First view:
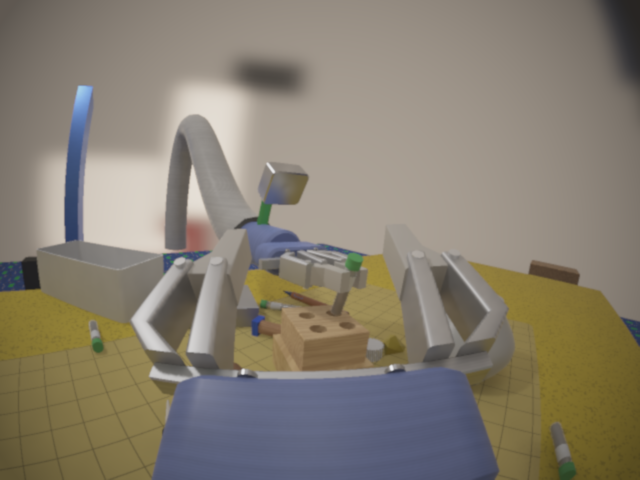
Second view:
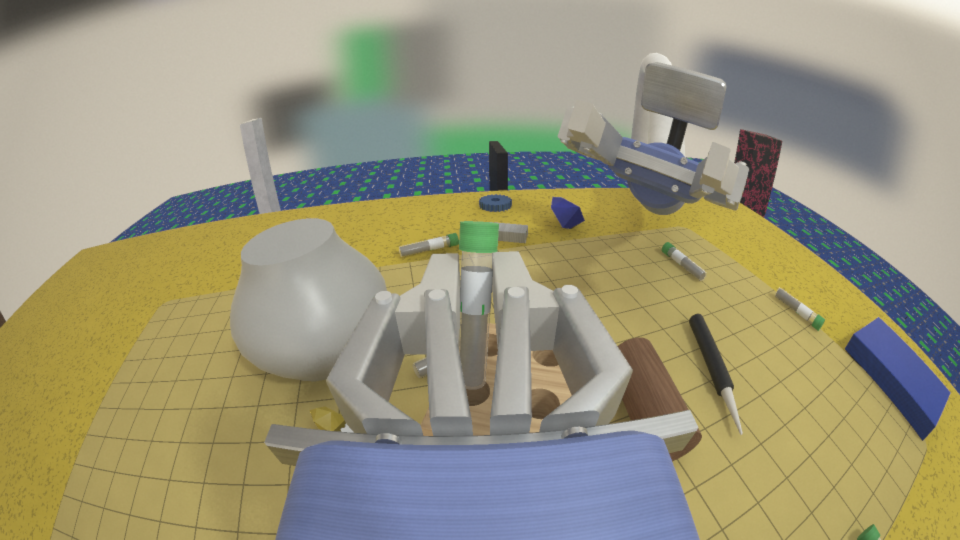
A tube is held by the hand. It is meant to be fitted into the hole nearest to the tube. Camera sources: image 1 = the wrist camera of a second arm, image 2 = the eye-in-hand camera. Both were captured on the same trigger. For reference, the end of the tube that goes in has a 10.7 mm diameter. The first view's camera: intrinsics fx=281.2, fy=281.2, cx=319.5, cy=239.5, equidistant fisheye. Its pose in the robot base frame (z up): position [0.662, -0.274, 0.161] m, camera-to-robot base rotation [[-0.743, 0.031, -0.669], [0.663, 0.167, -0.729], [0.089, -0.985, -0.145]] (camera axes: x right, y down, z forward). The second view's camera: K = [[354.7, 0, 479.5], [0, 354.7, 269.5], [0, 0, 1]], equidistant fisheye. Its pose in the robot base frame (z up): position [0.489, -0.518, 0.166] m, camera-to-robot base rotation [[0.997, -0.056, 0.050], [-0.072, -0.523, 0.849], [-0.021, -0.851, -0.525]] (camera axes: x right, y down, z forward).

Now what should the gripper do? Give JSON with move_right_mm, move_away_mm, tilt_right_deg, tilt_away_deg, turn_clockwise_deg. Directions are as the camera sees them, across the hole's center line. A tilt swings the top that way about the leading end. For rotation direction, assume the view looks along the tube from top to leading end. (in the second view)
{"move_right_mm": -0.2, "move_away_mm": -2.3, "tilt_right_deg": -5, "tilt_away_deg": -20, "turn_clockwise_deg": 0}

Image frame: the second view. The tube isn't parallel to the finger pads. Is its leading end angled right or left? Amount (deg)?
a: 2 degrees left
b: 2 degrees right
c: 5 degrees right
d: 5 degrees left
d

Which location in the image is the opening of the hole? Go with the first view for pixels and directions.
(334, 313)

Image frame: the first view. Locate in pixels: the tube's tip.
(335, 312)

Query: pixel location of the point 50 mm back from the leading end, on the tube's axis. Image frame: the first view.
(352, 266)

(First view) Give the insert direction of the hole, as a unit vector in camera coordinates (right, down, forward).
[-0.09, 0.99, 0.14]

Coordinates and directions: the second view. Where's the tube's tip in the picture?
(471, 383)

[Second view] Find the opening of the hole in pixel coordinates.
(471, 391)

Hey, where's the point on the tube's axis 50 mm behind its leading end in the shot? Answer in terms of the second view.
(478, 249)

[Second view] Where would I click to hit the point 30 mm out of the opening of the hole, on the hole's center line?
(467, 331)

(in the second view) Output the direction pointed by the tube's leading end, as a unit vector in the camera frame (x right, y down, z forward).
[-0.05, 0.98, 0.20]

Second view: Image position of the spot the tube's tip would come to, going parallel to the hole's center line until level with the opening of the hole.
(471, 386)

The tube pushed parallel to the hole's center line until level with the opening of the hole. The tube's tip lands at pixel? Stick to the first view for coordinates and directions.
(335, 314)
